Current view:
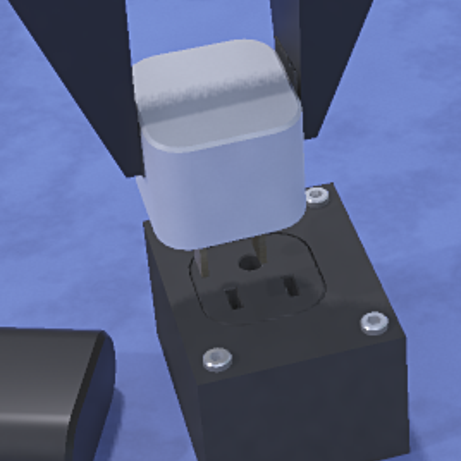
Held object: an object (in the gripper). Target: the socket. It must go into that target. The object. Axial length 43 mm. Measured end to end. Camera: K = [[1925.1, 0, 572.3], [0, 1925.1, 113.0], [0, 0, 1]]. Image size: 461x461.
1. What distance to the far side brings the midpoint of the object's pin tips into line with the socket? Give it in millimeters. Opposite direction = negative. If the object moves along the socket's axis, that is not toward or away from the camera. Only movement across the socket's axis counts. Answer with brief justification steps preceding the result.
Leading end at (224, 246), socket at (257, 277)
Gap along the axis ≈ 11.8 mm
Pushed straight in, it lands at (229, 288)
Its miss has a component of 7.5 px to the near side
Scale that way ≈ 2.87 px/mm
Offset = 7.5 / 2.87 = 2.6 mm
Answer: 2.6

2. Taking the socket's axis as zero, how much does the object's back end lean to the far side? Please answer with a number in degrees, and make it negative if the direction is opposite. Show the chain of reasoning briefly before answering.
If it were straight, the object would be seen about 52° from end-on
It's seen about 46° from end-on
Its back end leans 52 - 46 = 6° to the near side, so its leading end points to the far side
Answer: -6
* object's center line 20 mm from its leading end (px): (219, 177)
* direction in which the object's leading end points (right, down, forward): [-0.06, 0.77, 0.64]
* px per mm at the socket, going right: 4.6
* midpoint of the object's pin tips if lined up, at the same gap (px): (253, 236)
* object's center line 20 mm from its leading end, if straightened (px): (217, 172)
